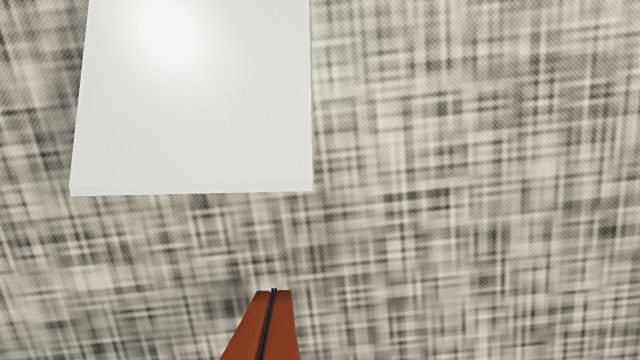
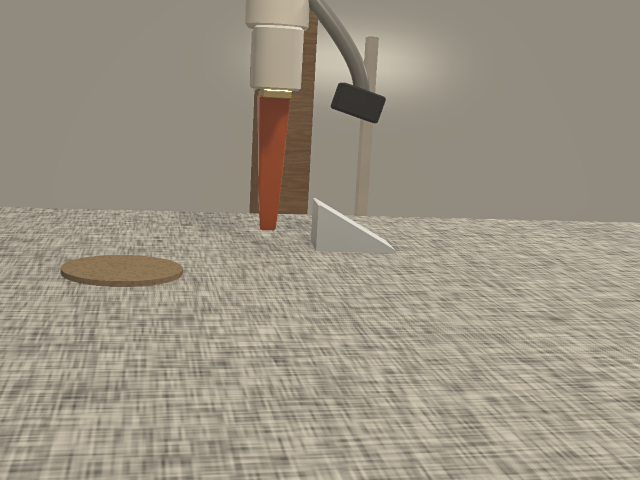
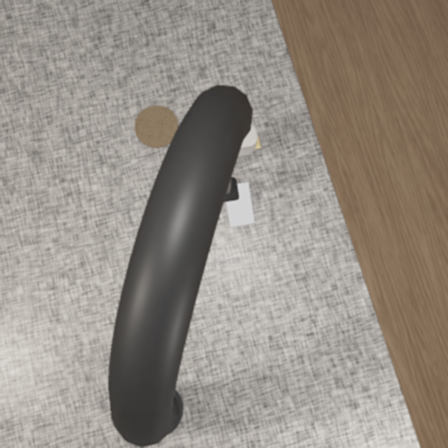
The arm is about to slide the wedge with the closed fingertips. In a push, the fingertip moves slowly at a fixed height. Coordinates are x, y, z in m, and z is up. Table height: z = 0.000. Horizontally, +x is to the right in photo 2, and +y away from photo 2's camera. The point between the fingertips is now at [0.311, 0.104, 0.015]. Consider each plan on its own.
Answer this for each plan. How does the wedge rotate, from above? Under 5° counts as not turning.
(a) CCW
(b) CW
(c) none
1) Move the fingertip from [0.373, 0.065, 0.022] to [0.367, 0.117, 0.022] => b
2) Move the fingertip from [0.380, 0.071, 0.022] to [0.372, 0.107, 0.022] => b
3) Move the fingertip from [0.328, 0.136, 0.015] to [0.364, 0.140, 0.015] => b
